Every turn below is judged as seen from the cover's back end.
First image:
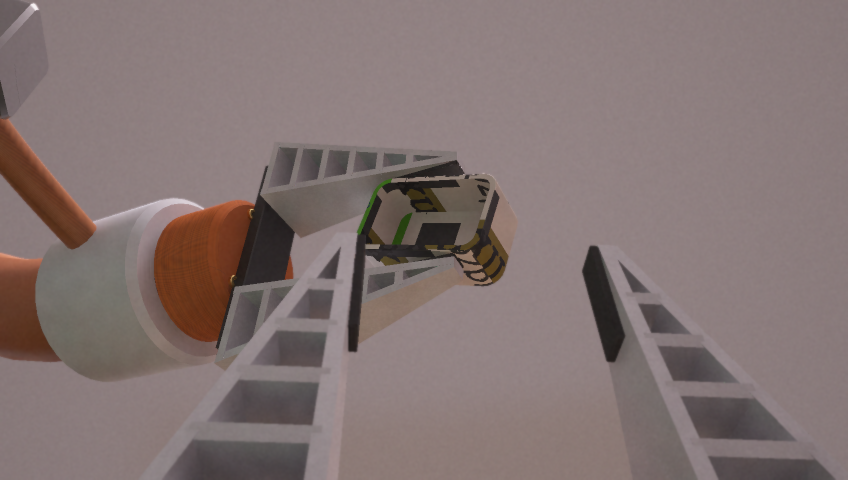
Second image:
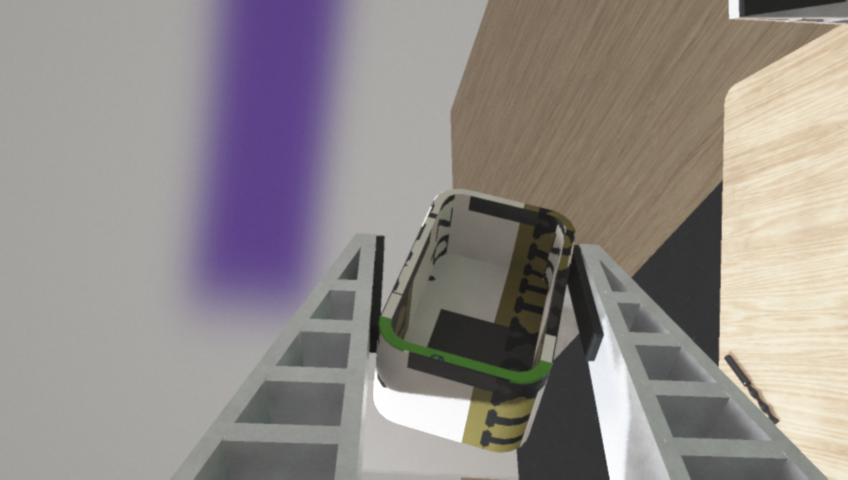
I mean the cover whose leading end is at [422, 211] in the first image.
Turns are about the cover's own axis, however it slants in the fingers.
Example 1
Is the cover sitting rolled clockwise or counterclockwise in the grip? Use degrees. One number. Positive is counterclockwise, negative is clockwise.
16
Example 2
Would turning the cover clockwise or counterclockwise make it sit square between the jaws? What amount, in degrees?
16° clockwise
